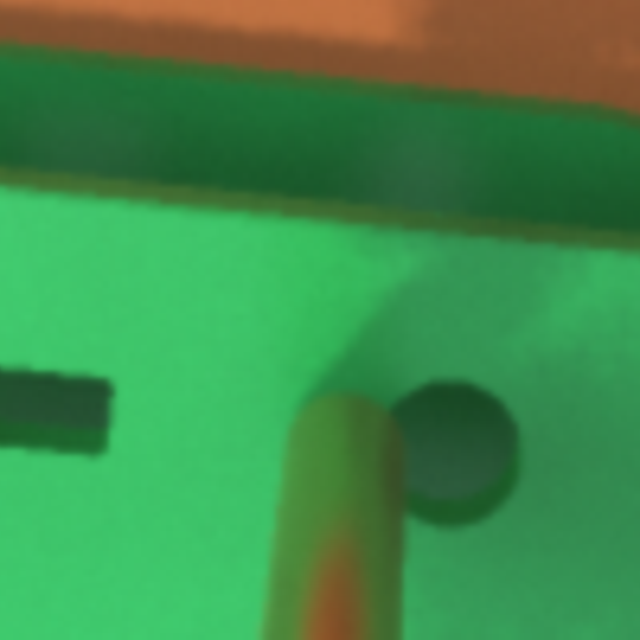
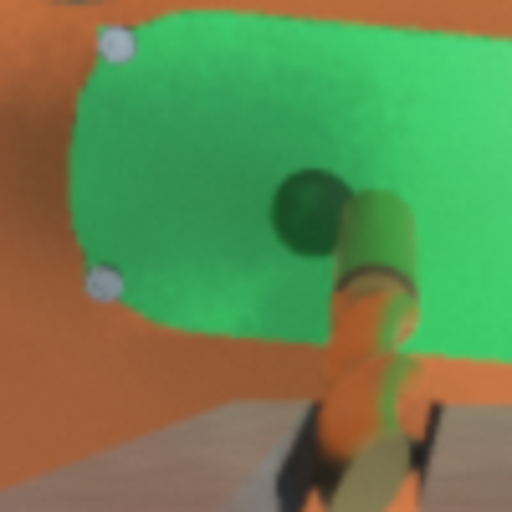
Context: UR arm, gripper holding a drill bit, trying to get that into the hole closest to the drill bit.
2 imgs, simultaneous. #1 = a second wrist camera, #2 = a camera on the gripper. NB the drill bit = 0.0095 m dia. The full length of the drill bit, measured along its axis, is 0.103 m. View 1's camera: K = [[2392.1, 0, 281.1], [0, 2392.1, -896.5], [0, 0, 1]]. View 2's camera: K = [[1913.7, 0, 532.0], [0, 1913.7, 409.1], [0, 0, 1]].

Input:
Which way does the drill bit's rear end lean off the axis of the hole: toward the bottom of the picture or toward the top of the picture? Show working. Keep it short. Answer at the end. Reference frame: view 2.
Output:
Leading end at (377, 223)
50 mm back along its center line: (374, 318)
If it were straight, that would be at (346, 271)
The difference has a component of 46.6 px toward the bottom of the picture
At about 9.77 px/mm, that's 46.6 / 9.77 = 4.8 mm
Its rear end leans asin(4.8 / 50) = 6° that way, so its leading end points toward the top of the picture
Answer: Down
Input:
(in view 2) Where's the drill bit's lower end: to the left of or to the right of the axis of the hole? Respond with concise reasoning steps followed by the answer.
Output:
Leading end at (377, 223), hole at (314, 214)
Gap along the axis ≈ 1.7 mm
Pushed straight in, it lands at (378, 222)
Its miss has a component of 64.0 px to the right
Scale that way ≈ 7.84 px/mm
Offset = 64.0 / 7.84 = 8.2 mm
Answer: Right
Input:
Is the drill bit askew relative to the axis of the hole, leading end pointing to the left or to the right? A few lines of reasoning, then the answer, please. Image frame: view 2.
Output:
Leading end at (377, 223)
50 mm back along its center line: (374, 318)
If it were straight, that would be at (346, 271)
The difference has a component of 27.6 px to the right
At about 9.85 px/mm, that's 27.6 / 9.85 = 2.8 mm
Its rear end leans asin(2.8 / 50) = 3° that way, so its leading end points to the left
Answer: Left
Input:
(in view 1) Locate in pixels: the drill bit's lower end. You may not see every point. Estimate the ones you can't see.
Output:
(345, 451)
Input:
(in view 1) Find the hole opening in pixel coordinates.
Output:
(449, 453)
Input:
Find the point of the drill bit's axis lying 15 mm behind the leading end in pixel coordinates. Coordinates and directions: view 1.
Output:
(338, 545)
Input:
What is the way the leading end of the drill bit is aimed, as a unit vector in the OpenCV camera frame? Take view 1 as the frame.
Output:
[0.06, 0.11, 0.99]
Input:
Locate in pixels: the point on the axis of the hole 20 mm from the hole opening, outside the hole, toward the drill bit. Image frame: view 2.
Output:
(297, 230)
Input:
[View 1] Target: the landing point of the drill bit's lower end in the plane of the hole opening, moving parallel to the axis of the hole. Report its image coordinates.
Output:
(345, 439)
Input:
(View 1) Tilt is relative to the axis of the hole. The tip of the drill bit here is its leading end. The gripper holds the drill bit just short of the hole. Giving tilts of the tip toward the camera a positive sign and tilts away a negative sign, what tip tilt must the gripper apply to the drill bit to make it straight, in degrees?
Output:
+6°
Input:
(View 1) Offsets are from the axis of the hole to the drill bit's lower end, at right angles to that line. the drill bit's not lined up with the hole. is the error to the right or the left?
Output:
to the left
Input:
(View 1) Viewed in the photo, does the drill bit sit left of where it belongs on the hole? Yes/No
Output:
Yes
